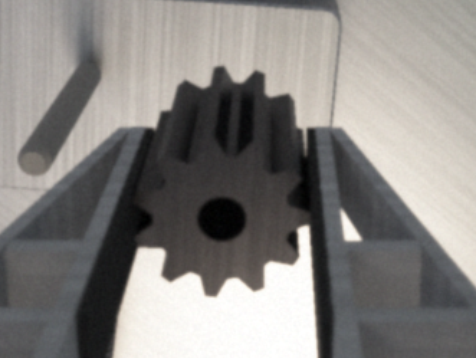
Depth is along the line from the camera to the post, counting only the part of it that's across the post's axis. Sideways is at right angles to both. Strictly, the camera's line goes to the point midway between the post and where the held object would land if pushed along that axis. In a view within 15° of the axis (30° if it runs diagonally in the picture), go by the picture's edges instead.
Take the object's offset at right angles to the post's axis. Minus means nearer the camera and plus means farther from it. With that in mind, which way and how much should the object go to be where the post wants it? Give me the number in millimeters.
+21.4 mm
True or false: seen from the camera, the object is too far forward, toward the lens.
True
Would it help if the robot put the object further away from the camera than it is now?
Yes
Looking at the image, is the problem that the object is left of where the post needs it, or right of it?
It's right of it.
